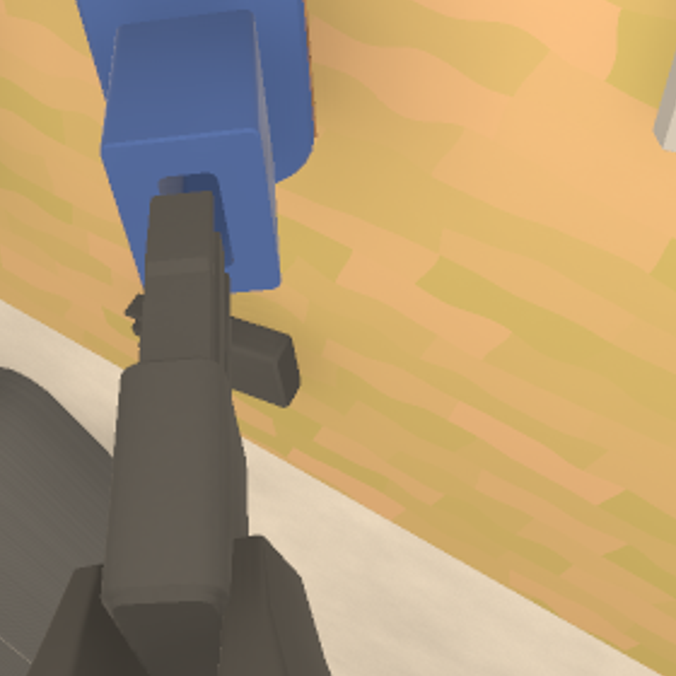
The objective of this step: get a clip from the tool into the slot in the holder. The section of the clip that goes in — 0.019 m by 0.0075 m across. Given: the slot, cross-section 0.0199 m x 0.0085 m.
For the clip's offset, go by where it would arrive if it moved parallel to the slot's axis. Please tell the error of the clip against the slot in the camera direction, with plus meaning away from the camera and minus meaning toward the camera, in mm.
-10.2 mm

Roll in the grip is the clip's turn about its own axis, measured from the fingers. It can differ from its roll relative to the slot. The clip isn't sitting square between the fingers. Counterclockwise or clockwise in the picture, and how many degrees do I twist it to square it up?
Counterclockwise, 15°

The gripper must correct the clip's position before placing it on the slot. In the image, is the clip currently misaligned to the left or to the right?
To the left

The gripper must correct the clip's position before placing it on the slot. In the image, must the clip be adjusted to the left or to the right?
To the right
